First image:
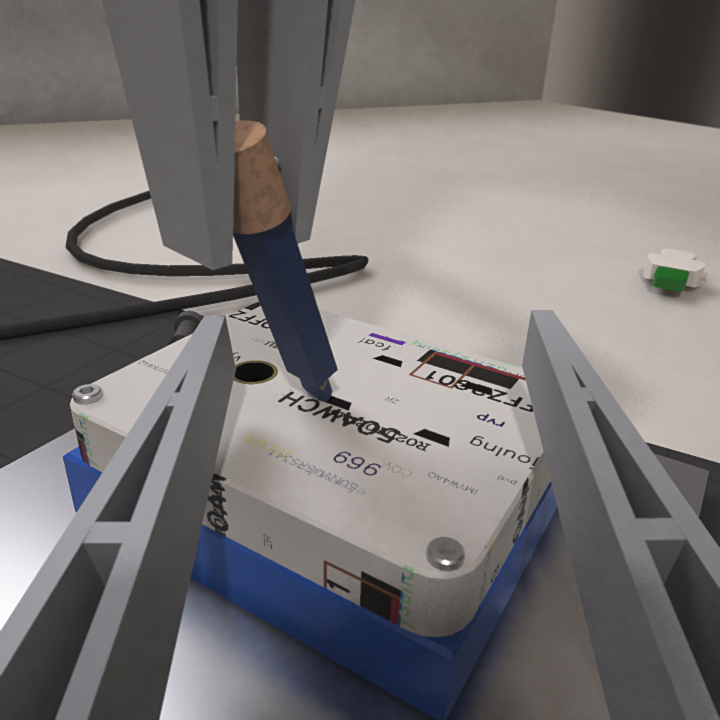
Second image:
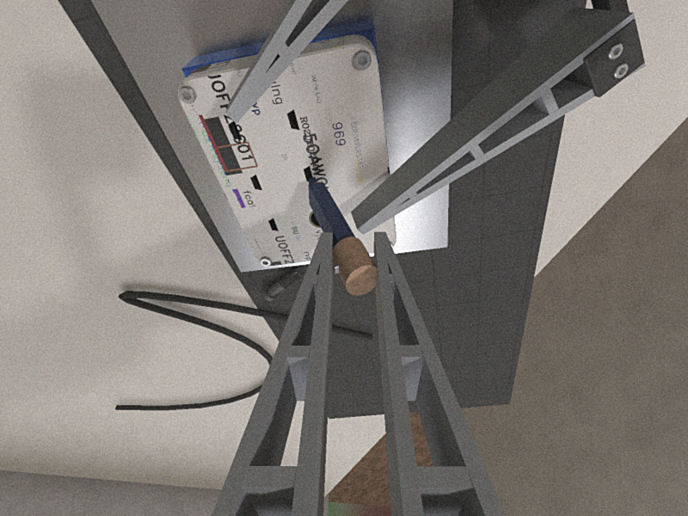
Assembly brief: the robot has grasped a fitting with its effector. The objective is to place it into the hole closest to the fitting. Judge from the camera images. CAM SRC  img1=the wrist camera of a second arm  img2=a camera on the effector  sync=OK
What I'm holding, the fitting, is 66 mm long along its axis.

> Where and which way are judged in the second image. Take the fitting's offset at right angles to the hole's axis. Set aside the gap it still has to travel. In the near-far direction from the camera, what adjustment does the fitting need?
Move it nearer the camera.

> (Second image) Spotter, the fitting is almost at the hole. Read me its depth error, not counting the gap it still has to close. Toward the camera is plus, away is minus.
-4 mm

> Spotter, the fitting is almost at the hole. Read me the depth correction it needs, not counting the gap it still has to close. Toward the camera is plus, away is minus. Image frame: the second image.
+4 mm

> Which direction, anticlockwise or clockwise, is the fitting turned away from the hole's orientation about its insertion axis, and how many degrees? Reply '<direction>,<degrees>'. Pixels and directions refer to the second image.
clockwise,12

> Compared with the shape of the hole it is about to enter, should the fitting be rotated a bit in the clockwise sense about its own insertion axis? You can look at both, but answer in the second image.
No

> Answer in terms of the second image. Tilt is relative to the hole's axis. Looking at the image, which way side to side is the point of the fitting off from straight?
Left

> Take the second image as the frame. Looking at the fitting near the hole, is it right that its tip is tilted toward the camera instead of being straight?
No

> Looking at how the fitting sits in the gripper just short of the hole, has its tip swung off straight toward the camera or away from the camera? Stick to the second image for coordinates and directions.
Its tip has swung 5° away from the camera.

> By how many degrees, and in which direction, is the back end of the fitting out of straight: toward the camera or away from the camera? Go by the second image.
5°, toward the camera

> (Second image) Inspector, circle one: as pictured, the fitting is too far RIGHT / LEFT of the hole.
Right

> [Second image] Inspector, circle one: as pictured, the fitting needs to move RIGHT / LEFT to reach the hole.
Left
